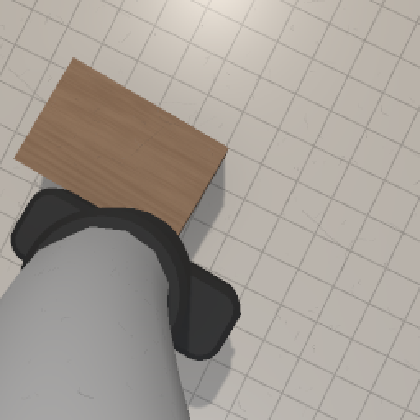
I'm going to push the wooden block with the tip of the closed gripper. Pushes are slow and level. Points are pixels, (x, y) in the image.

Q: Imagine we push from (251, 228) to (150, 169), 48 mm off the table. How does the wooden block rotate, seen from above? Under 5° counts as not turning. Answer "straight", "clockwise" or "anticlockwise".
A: straight

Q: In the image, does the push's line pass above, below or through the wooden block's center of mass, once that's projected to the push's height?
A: Through it

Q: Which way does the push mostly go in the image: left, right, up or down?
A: left
